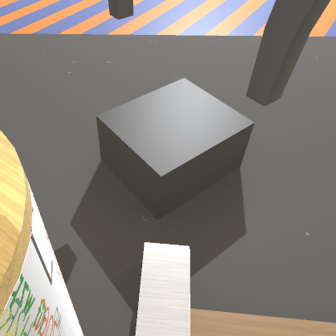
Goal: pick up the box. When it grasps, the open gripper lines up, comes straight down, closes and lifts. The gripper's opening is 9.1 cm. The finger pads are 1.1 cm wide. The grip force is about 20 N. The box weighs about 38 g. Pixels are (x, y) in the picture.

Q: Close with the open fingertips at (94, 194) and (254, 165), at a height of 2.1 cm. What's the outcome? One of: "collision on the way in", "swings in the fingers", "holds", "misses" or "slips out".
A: slips out
